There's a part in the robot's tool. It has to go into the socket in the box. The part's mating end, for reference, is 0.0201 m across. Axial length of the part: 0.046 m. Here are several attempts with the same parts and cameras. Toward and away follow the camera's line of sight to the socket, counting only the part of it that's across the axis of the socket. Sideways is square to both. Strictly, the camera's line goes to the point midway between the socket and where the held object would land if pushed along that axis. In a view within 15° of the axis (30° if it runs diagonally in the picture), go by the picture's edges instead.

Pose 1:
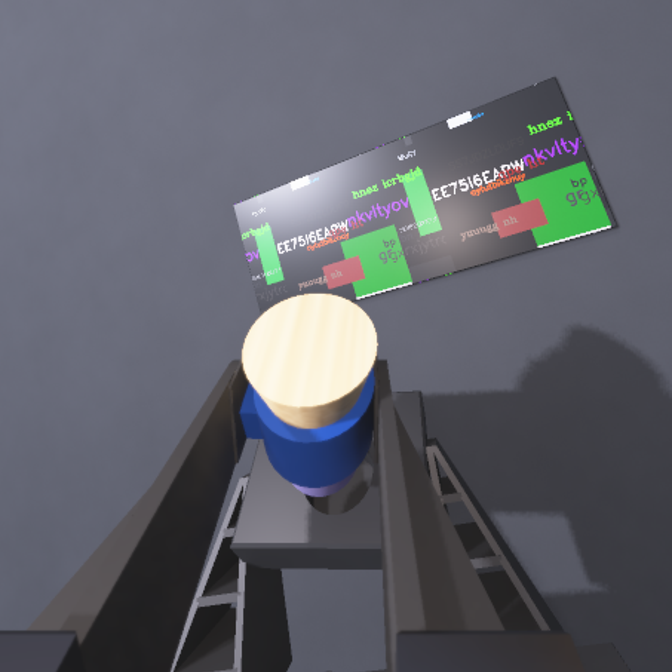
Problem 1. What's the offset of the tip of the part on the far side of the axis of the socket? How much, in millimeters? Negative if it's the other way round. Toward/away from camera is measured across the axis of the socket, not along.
-0.3

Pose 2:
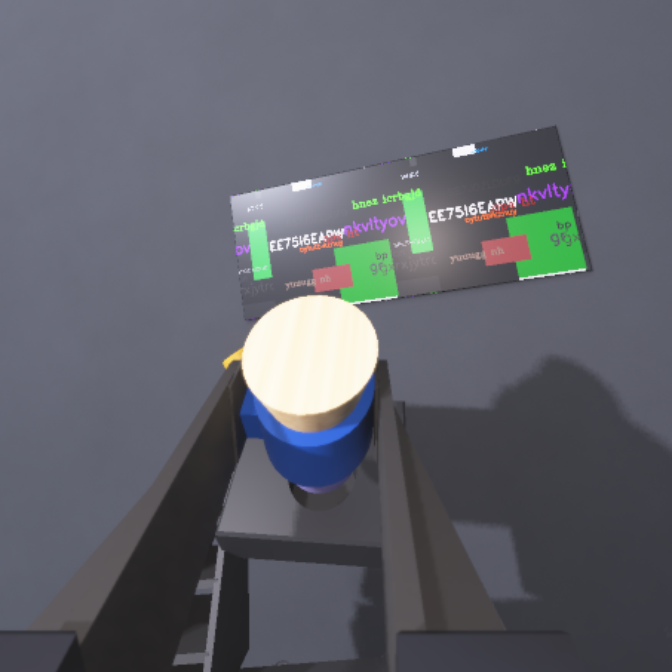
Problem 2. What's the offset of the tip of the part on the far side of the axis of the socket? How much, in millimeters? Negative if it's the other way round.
-3.5
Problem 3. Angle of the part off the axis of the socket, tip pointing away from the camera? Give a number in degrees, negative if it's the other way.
2

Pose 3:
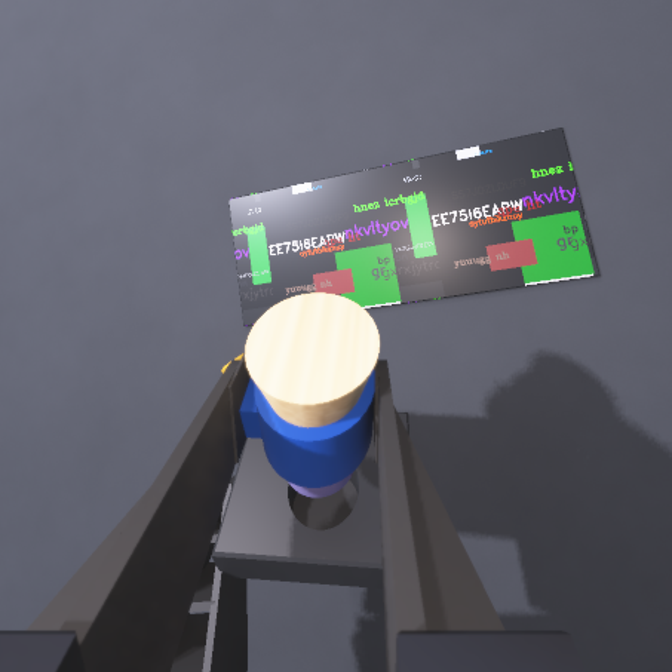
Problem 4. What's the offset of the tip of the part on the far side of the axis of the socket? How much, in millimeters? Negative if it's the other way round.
-0.1
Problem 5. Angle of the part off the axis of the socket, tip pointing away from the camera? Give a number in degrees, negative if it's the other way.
-1

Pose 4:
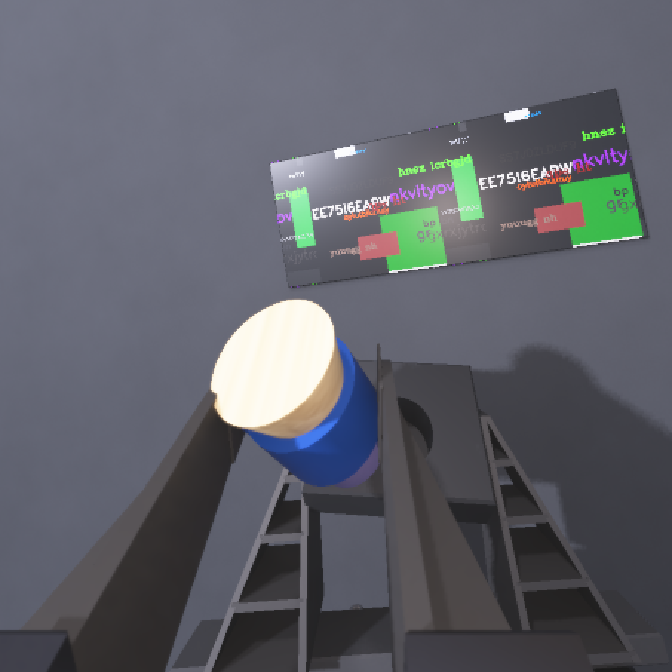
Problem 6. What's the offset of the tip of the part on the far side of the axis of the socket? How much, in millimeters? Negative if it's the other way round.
-9.6
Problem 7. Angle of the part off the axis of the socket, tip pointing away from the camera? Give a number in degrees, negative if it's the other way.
3

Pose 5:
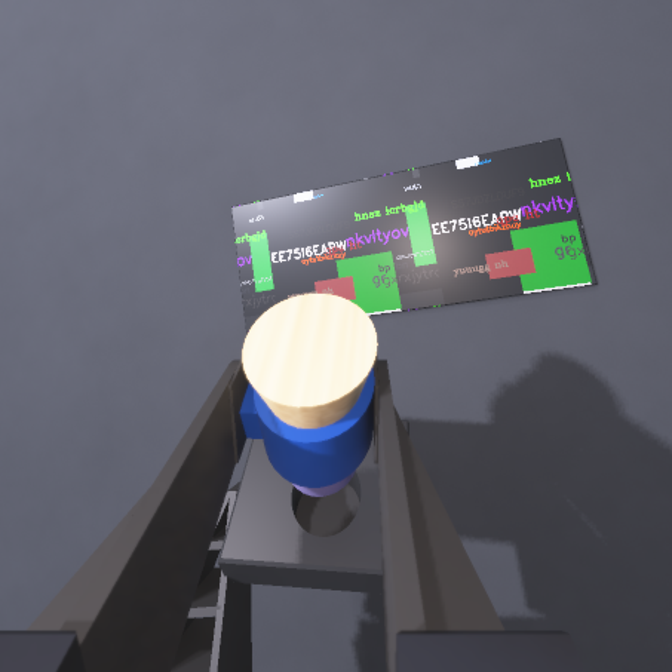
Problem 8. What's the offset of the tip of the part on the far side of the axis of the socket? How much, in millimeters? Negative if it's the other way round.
0.0
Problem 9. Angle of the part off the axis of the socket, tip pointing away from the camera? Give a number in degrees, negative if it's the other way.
0

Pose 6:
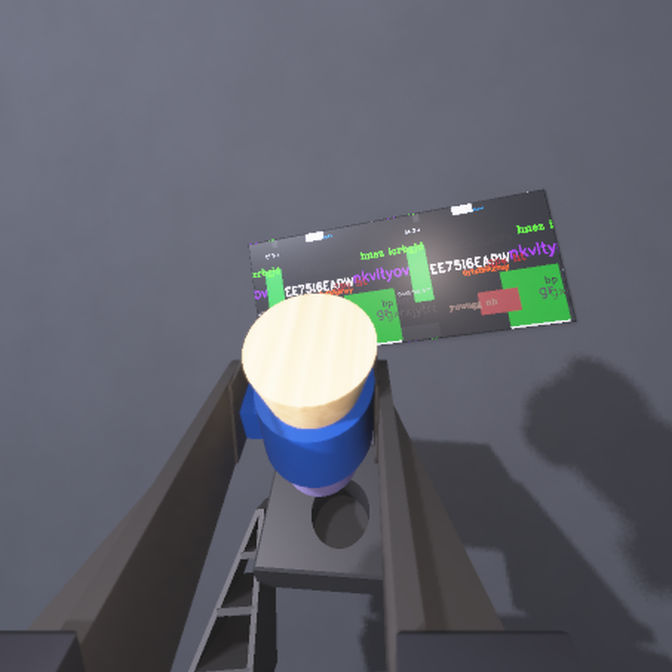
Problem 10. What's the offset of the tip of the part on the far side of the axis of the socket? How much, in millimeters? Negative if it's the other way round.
-6.4
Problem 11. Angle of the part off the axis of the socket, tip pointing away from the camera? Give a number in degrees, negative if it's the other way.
0

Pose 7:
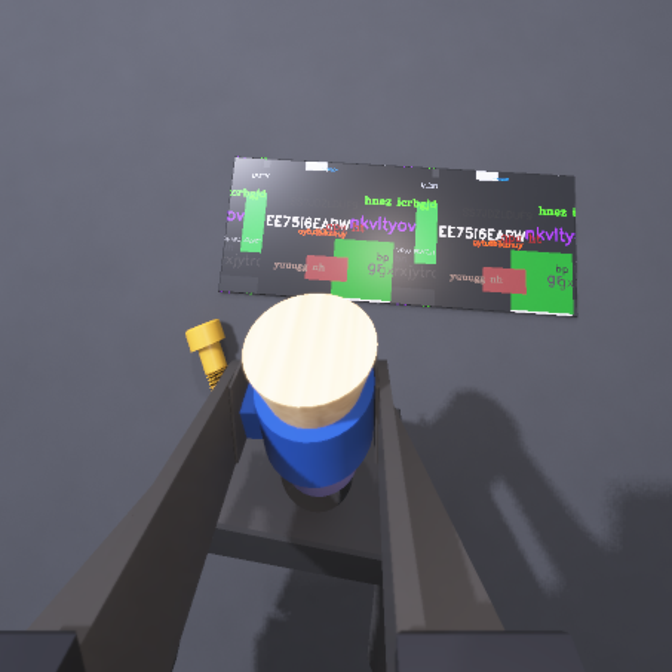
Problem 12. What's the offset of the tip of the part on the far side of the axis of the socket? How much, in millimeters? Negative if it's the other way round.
-0.3
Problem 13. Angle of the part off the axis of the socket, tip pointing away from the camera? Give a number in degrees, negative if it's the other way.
8

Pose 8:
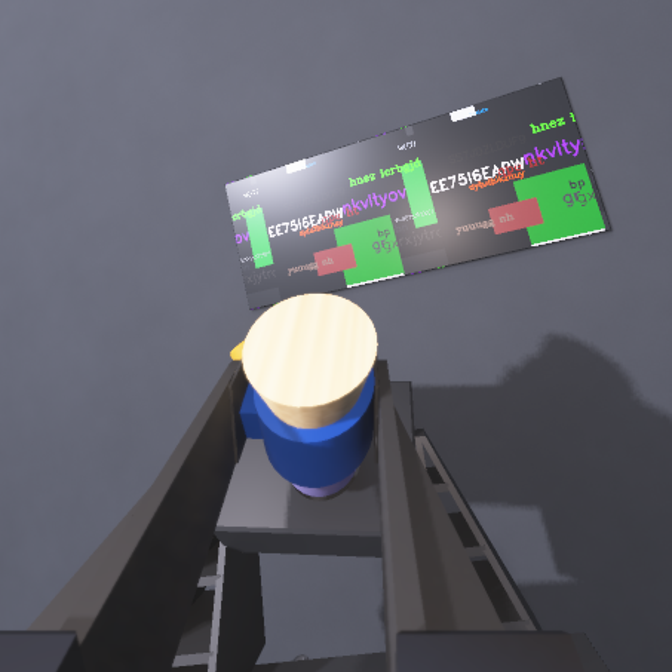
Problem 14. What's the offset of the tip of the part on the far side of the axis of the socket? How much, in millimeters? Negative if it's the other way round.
-2.4
